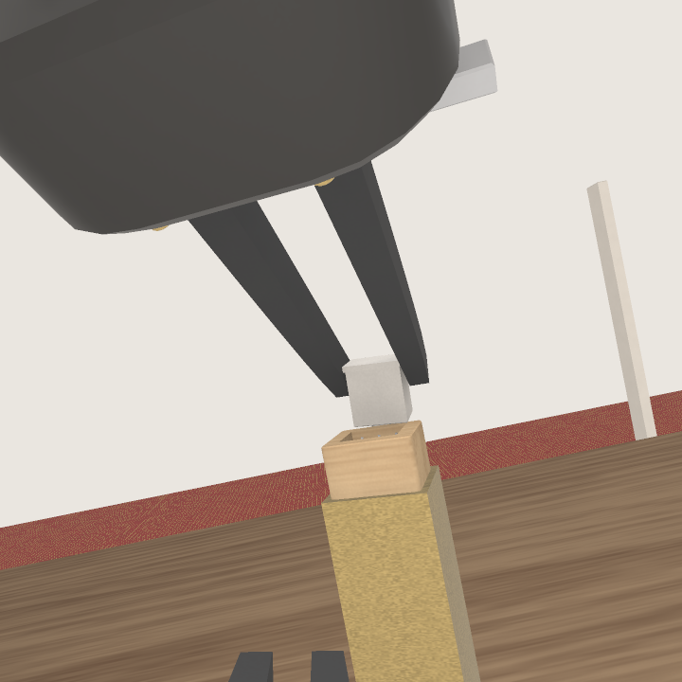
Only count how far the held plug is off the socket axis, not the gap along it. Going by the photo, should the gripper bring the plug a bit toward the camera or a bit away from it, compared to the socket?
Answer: A bit toward the camera, 13.2 mm.
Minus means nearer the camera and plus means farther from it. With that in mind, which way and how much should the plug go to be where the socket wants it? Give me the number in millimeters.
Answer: -13.2 mm
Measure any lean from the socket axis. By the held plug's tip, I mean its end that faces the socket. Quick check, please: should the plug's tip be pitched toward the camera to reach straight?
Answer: Yes
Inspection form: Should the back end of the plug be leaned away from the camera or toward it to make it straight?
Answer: The back end should be leaned 5.9° away from the camera.
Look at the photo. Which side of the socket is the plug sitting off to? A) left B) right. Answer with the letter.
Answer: B
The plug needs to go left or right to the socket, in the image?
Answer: Left
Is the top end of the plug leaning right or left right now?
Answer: Right
